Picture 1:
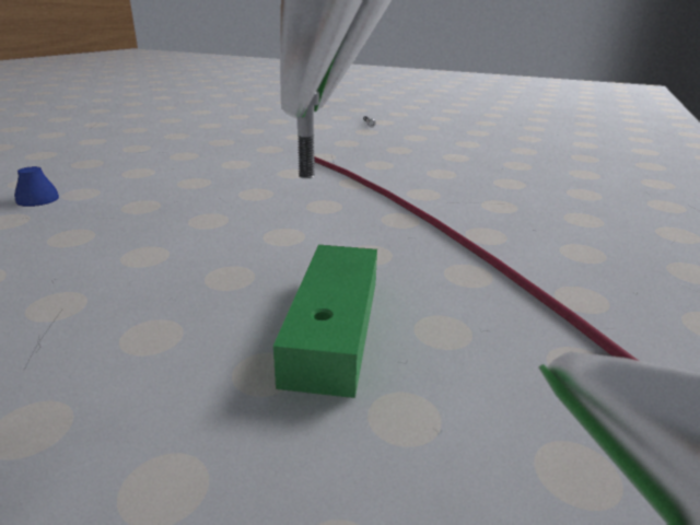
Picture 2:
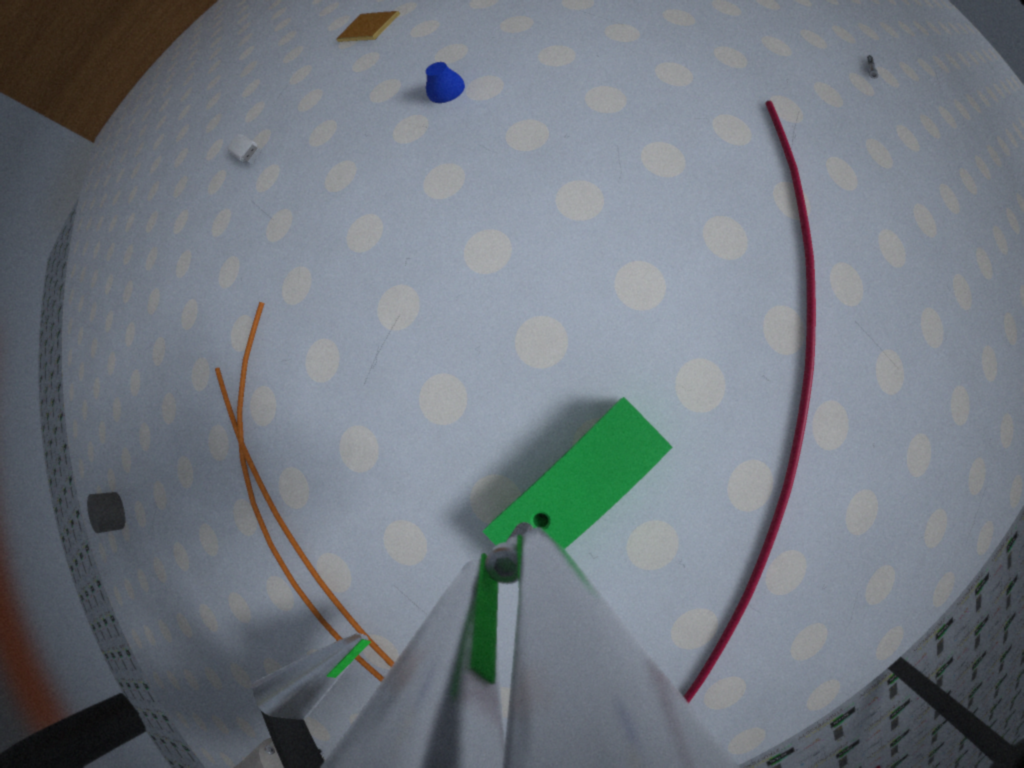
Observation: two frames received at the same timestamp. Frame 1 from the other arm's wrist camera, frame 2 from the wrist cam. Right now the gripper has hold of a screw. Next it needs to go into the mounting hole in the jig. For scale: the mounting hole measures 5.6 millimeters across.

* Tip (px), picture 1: (306, 176)
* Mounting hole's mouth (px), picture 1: (322, 314)
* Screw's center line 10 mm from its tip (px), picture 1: (305, 143)
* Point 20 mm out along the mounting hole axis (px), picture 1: (321, 260)
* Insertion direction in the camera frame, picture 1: [-0.02, 0.89, 0.46]
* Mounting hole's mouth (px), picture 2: (540, 521)
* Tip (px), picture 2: (524, 531)
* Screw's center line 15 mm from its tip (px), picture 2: (513, 550)
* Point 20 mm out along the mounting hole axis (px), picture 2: (533, 537)
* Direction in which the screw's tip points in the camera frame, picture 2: [0.19, 0.09, 0.98]
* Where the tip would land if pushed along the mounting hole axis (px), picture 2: (543, 496)
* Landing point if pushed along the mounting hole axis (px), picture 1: (309, 301)

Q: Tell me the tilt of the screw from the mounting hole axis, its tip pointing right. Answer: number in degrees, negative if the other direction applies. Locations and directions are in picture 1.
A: 0.0

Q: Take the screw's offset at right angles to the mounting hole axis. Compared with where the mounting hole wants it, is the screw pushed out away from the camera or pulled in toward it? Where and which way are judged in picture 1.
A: Pushed out

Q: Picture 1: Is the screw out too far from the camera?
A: Yes

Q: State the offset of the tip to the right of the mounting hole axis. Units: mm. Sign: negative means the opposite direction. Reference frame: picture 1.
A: -4

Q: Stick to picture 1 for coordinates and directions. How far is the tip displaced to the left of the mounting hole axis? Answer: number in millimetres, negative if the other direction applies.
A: 4

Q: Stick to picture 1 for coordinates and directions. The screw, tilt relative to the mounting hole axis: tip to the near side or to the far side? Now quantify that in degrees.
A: 0.0°
